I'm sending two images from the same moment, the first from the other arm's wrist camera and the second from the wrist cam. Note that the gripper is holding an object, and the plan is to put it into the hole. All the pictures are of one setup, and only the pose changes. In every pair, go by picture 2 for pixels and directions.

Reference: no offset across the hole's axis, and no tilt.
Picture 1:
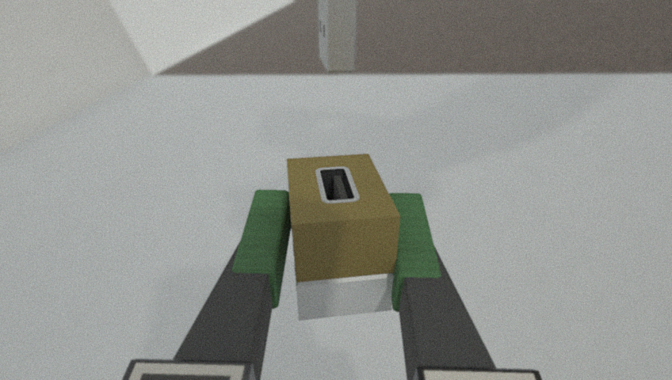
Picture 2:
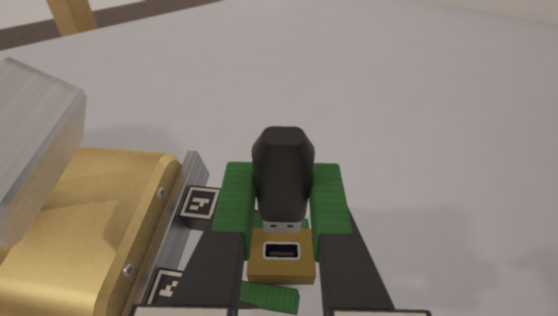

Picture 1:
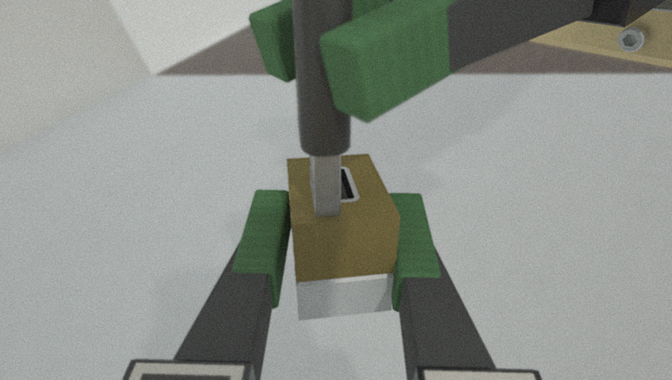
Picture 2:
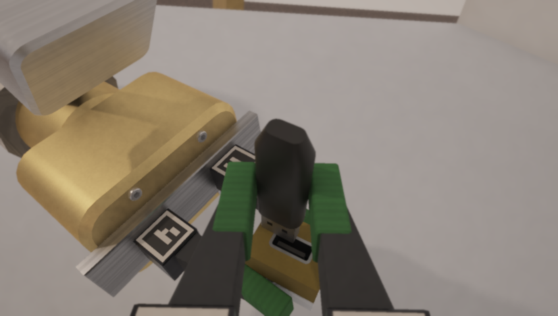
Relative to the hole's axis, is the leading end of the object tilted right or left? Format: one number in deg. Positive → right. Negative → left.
0
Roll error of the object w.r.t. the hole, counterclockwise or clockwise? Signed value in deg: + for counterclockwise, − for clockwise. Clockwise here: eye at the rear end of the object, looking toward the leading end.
-1
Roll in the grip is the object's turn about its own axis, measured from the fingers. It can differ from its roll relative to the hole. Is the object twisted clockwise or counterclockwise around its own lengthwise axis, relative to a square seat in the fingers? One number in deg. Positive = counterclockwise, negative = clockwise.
-27

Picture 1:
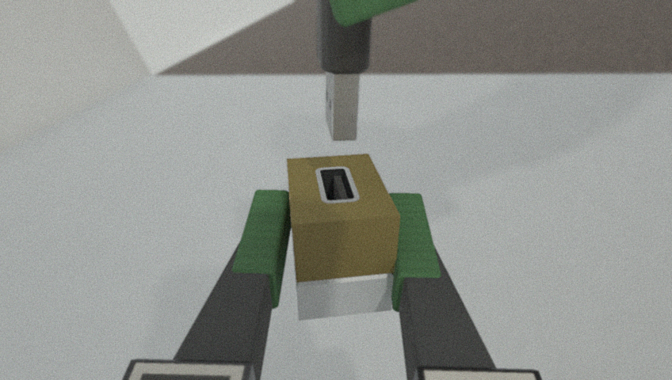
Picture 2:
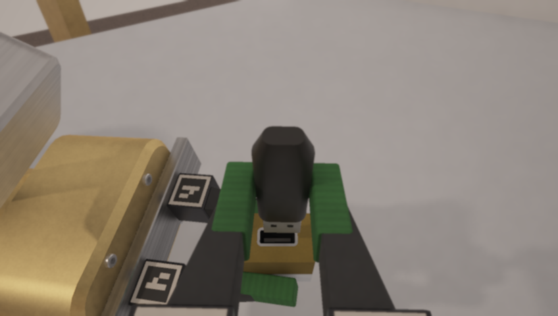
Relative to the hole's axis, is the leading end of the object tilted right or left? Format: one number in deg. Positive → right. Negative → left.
0
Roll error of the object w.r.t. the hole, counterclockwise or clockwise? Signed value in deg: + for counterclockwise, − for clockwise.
-1
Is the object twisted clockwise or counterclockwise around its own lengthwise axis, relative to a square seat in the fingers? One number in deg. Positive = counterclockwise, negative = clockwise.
0

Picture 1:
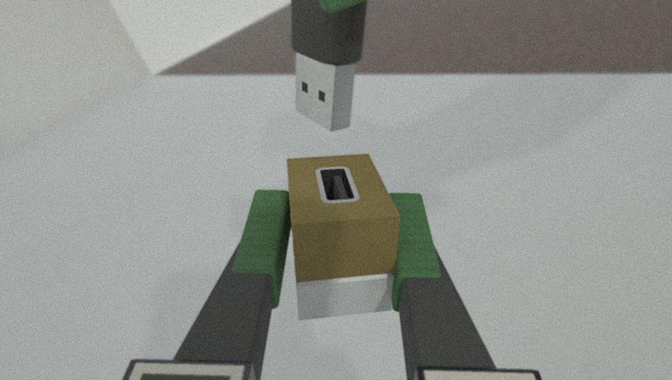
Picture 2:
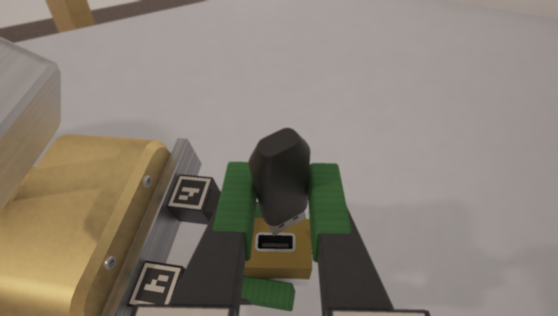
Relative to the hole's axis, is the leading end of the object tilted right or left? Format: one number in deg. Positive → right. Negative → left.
3
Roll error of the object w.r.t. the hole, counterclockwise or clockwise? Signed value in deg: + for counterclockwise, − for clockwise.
30
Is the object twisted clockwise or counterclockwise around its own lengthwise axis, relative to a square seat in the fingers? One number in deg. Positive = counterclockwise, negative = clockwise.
30

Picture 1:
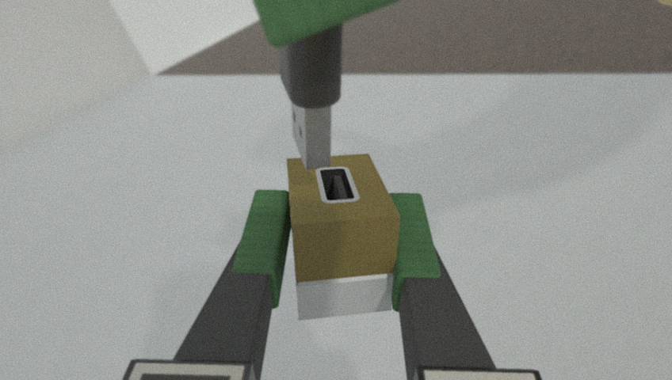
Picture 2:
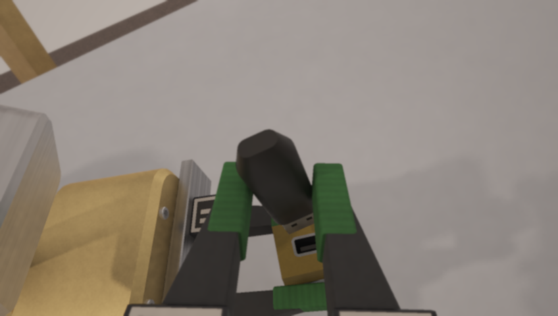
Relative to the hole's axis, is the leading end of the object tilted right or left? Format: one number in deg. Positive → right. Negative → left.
9
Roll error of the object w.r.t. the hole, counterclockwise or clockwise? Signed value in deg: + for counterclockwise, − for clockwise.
8
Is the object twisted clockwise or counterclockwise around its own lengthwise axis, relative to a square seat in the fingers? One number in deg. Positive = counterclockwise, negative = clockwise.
20
